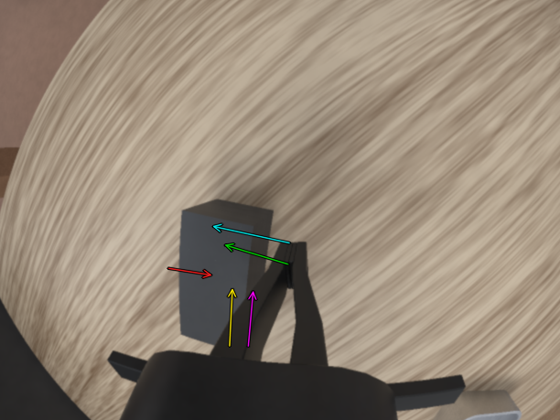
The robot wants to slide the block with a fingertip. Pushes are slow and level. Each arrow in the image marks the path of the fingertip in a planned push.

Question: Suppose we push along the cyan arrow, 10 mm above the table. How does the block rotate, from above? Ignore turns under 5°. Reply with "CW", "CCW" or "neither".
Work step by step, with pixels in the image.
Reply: The push goes from (289, 243) to (213, 226).
In the image, it goes mostly left.
The center of mass is at (225, 272). Projected to the push's height, it's at (233, 264).
The push's line passes above the center of mass.
Pushing left, above the center of mass, turns it counterclockwise.
Answer: CCW
